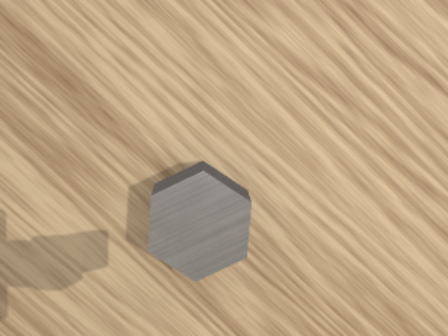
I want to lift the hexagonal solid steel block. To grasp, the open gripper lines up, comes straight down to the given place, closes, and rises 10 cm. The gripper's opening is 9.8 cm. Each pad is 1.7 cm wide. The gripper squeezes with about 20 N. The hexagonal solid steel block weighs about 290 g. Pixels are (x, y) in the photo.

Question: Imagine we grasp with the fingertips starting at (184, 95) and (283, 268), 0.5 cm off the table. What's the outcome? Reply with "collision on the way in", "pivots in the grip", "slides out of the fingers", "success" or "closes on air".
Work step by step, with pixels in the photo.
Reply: Way in: clear.
The fingers overlap it by 1.5 cm from their tips.
They meet a corner or a slope.
That's too steep for friction to hold.
Answer: slides out of the fingers
